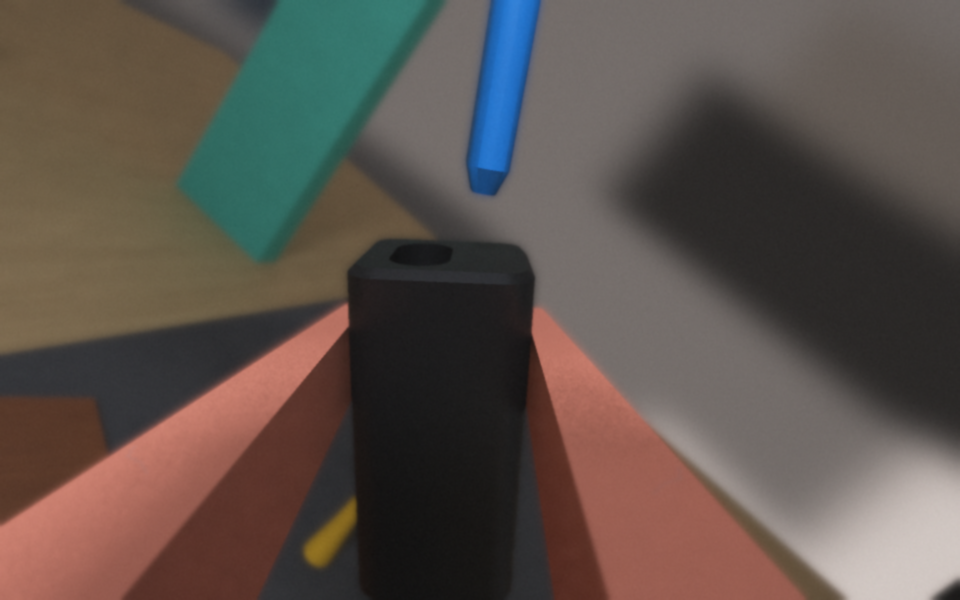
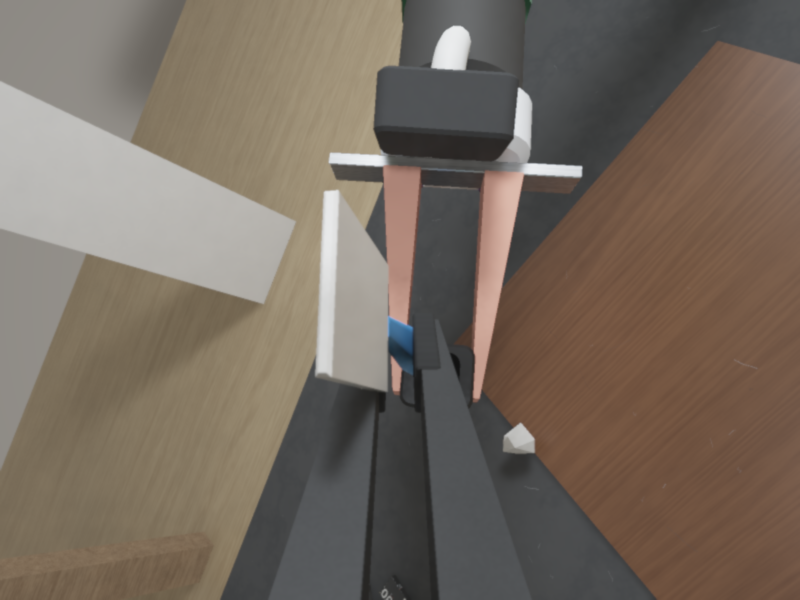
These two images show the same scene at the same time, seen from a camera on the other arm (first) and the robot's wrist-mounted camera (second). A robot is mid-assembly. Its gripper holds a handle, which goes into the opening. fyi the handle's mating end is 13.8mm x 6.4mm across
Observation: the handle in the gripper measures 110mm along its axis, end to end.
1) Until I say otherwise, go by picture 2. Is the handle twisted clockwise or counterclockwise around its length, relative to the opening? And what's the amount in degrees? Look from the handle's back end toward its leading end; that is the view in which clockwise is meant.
counterclockwise, 5 degrees

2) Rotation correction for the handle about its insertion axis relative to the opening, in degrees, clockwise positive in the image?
+5

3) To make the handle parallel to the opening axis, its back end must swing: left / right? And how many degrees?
right, 7 degrees

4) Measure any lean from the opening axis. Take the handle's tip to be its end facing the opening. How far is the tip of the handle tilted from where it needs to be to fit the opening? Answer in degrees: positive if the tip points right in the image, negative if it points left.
+7°

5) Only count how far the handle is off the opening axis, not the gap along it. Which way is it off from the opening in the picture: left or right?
Left

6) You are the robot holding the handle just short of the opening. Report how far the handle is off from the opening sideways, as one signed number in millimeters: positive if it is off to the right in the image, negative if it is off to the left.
-9.3 mm

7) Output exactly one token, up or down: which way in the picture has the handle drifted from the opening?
up

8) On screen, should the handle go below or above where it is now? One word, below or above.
below

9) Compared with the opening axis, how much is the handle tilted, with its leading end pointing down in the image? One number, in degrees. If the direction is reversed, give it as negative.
+1
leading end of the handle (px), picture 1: (482, 192)
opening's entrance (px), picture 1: (422, 253)
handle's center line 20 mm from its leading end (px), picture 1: (505, 54)
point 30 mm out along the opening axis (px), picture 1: (424, 59)
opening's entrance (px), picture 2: (447, 373)
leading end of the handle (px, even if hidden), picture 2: (423, 362)
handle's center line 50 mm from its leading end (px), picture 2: (399, 341)
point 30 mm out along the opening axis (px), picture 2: (451, 367)
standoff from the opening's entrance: 10.9 mm
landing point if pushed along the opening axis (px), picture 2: (423, 364)
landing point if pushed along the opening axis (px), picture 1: (479, 259)

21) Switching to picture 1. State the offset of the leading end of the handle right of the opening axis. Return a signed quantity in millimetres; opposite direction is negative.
+9.4

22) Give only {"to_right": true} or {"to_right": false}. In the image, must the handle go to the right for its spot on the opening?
{"to_right": false}
